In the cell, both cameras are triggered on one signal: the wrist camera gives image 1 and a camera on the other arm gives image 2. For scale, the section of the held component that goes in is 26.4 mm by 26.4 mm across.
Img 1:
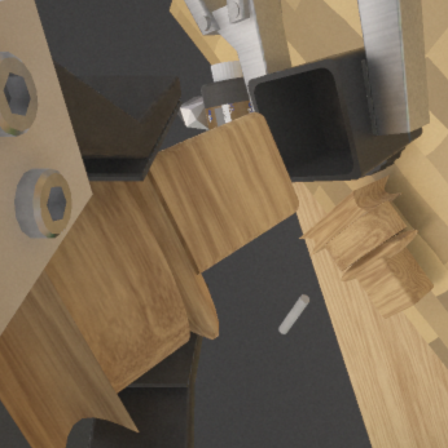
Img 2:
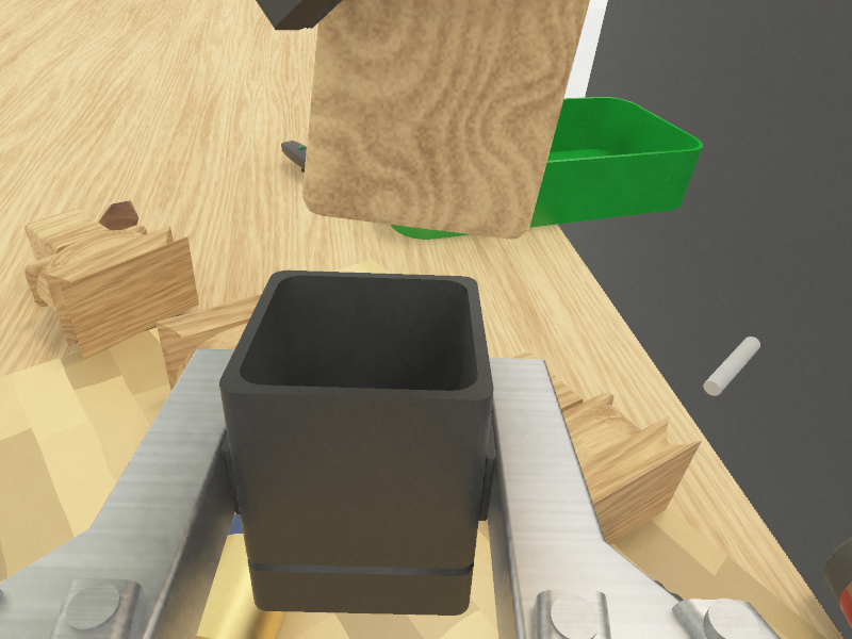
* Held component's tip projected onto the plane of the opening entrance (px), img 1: (292, 147)
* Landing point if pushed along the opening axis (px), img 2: (404, 306)
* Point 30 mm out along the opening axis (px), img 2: (364, 94)
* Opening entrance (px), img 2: (366, 324)
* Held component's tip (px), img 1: (254, 167)
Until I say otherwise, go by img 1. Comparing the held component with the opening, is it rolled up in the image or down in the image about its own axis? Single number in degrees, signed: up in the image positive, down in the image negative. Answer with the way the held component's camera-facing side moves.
8
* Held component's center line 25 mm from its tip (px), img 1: (173, 208)
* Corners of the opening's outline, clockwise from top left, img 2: (282, 274), (466, 280), (480, 391), (232, 384)
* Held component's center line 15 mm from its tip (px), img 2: (427, 73)
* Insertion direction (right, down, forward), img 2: [-0.04, 0.86, 0.50]
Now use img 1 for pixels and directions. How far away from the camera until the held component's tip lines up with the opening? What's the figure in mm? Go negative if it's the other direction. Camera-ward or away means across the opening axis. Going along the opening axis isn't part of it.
-6
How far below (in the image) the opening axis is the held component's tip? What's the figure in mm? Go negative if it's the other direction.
4
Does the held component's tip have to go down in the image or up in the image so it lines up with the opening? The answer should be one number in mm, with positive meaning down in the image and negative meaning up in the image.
-4
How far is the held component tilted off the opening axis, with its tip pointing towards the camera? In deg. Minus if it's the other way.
9
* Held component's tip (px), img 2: (406, 194)
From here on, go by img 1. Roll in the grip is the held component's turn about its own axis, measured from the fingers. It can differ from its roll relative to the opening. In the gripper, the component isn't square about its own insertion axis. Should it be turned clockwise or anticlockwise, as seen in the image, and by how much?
clockwise, 30°
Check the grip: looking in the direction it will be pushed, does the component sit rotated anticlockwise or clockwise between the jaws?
It sits rotated anticlockwise between the jaws.
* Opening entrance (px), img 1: (301, 127)
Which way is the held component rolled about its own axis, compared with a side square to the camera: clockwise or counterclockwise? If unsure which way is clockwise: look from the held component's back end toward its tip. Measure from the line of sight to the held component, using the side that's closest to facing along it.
Clockwise
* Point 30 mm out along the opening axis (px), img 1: (224, 163)
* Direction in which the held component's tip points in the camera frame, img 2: [-0.18, 0.88, 0.45]
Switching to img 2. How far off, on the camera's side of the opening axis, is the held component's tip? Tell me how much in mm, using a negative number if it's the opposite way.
-5
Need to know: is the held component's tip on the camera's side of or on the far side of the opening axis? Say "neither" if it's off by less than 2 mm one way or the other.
Far side
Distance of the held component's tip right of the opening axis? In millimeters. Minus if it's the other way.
5
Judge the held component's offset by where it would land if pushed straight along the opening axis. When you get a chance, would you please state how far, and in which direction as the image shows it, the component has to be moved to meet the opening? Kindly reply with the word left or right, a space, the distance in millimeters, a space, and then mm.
left 5 mm
